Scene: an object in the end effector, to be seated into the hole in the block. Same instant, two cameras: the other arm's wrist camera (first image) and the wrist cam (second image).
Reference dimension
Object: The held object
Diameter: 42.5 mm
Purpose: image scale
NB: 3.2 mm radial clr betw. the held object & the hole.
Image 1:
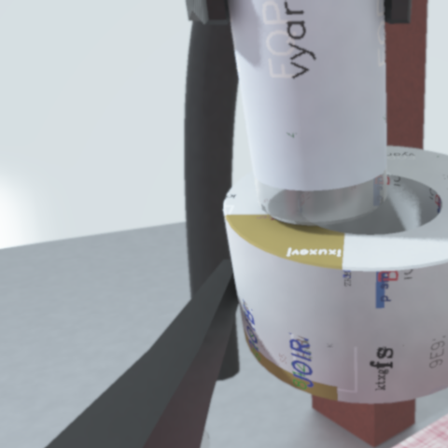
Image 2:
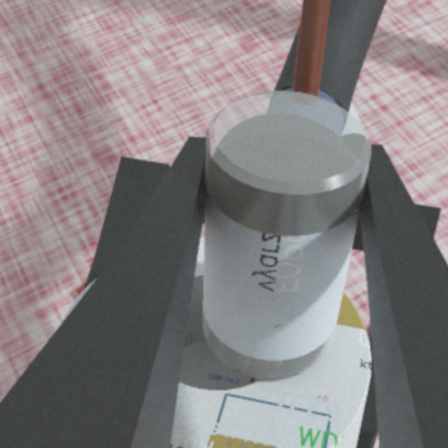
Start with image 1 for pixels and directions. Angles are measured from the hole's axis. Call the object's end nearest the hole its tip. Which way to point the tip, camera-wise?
Away from the camera.

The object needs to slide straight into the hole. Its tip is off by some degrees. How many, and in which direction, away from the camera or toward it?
3 degrees, toward the camera.

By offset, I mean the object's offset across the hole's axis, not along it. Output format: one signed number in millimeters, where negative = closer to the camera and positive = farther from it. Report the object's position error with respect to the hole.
-2

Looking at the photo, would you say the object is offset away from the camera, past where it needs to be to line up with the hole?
No

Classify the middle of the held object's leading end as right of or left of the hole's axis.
Left

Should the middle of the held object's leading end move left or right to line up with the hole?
Right

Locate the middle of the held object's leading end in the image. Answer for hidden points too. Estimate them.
[323, 200]

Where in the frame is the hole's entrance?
[369, 200]

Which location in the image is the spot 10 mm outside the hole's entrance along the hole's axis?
[370, 172]

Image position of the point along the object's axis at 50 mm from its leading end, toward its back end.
[309, 35]

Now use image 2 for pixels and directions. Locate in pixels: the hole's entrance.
[219, 326]

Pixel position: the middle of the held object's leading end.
[268, 326]

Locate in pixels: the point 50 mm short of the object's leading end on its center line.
[280, 214]

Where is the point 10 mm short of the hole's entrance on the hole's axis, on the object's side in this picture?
[219, 305]

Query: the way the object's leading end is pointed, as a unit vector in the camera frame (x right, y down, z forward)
[-0.07, 0.77, 0.63]

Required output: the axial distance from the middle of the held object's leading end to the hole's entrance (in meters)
0.001 m

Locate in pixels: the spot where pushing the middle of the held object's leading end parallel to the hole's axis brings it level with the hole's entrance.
[268, 329]

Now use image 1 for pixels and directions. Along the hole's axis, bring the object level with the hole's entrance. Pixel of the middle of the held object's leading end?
[323, 204]
